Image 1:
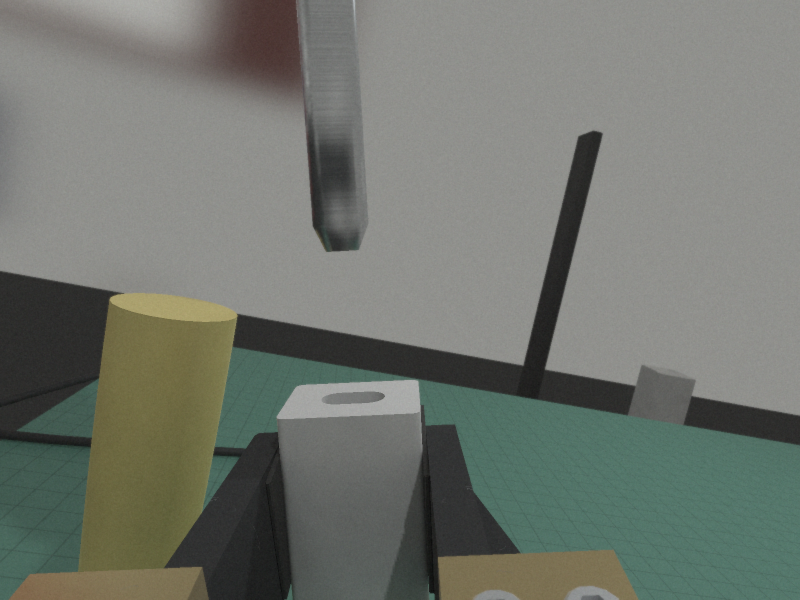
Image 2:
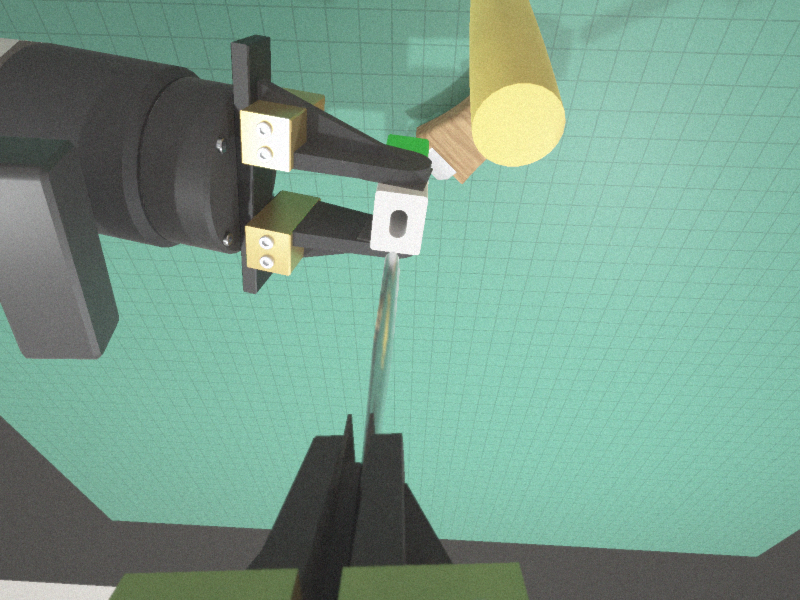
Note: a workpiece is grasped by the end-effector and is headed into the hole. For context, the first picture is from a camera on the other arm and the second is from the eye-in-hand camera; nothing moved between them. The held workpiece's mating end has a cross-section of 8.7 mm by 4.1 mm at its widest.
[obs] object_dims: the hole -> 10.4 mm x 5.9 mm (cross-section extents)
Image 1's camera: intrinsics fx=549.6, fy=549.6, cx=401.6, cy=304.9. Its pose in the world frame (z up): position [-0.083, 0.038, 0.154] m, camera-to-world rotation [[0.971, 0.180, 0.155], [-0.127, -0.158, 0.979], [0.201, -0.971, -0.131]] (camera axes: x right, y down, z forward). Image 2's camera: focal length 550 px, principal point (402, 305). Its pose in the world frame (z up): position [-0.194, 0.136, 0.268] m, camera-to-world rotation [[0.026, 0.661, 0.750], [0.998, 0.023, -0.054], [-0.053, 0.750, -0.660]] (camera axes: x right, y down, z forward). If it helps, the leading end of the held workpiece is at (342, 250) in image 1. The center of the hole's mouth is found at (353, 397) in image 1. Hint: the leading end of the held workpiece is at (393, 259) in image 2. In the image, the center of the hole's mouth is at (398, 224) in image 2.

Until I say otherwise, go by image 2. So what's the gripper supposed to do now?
Turn the workpiece 10° clockwise, as seen from its back end. Then slide it straight in.
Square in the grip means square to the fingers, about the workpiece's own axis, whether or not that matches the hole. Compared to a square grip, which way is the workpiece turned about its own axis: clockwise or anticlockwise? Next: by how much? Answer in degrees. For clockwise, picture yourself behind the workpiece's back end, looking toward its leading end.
0°
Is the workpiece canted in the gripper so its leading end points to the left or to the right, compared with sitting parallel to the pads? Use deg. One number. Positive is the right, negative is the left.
3
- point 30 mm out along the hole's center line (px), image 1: (341, 212)
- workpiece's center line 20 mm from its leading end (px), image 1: (333, 118)
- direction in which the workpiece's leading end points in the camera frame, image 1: [0.05, 0.99, 0.15]
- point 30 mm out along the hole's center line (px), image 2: (392, 269)
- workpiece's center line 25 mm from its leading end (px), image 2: (387, 306)
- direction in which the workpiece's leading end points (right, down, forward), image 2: [0.05, -0.56, 0.83]
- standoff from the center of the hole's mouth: 24 mm
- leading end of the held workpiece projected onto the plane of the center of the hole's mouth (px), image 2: (397, 223)
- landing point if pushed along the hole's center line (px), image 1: (352, 398)
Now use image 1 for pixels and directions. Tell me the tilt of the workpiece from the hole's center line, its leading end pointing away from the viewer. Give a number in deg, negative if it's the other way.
0
